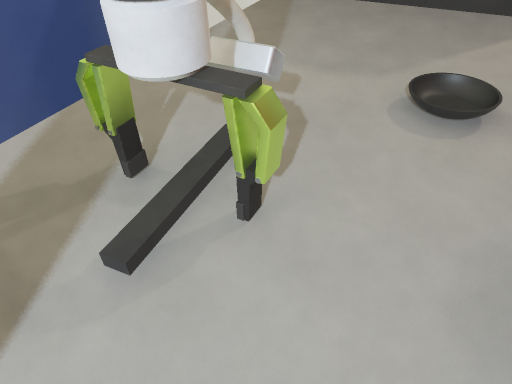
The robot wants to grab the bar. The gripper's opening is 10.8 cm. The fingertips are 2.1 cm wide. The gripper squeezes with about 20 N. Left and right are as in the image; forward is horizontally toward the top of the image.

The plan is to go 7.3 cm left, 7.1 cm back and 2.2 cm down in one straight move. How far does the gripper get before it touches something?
About 1.2 cm
